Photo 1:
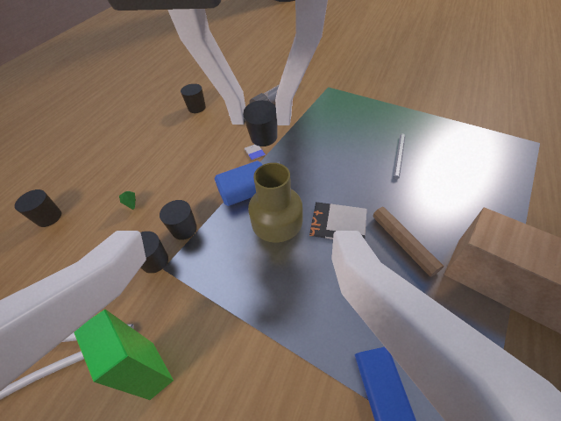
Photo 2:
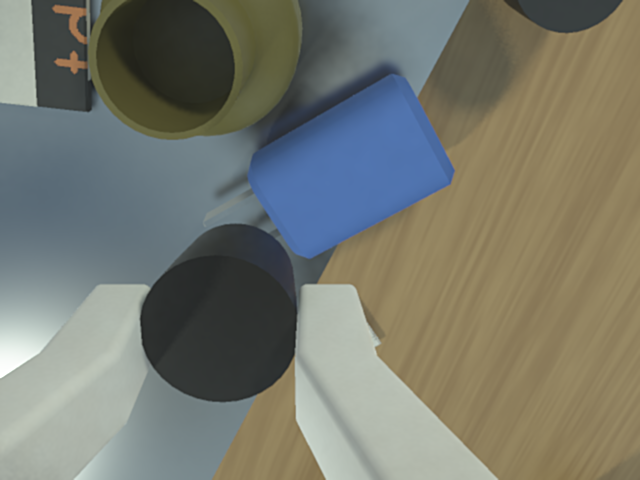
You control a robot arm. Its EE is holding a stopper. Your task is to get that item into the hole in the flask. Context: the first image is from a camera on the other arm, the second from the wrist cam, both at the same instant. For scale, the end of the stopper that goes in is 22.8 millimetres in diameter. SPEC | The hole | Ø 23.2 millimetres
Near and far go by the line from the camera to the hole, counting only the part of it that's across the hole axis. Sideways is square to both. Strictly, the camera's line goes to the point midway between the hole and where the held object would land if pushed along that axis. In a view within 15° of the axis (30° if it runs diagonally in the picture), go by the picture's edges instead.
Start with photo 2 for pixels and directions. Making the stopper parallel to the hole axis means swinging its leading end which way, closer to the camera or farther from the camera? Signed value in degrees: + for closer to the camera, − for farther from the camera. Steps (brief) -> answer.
Leading end at (237, 277)
20 mm back along its center line: (222, 320)
If it were straight, that would be at (223, 335)
The difference has a component of 12.5 px closer to the camera
At about 5.51 px/mm, that's 12.5 / 5.51 = 2.3 mm
Its back end leans asin(2.3 / 20) = 7° that way, so its leading end points farther from the camera
So: 7
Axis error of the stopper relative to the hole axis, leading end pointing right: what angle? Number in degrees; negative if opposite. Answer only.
3
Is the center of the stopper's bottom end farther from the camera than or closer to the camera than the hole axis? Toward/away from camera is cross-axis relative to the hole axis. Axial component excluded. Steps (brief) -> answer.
Photo 2: leading end at (237, 277), hole at (165, 65)
Photo 1: leading end at (264, 136), hole at (271, 175)
Let g be the gap along the axis, d the offset away from photo 2's camera, and s the offset to the right in photo 2
s ≈ 27.6 mm
In photo 2 it looks 14.1 mm out along the axis: 0.27 g + 0.87 d - 0.42 s = 14.1
In photo 1 it looks 30.4 mm out along the axis: 0.7 g + 0.54 d + 0.46 s = 30.4
Solving: g = 3.3 mm, d = 28.5 mm
So: farther
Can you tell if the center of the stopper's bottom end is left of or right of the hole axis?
right
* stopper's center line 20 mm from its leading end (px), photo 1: (260, 116)
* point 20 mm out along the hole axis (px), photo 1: (269, 153)
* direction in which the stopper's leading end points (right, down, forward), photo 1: [0.07, 0.51, 0.86]
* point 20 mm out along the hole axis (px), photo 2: (135, 88)
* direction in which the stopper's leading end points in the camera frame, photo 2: [0.00, -0.28, 0.96]
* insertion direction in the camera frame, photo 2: [0.00, -0.40, 0.92]
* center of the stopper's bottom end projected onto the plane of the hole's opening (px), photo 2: (239, 270)
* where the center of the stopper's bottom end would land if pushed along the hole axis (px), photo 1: (264, 139)
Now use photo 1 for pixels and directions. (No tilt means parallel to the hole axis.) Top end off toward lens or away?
toward
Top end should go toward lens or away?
away
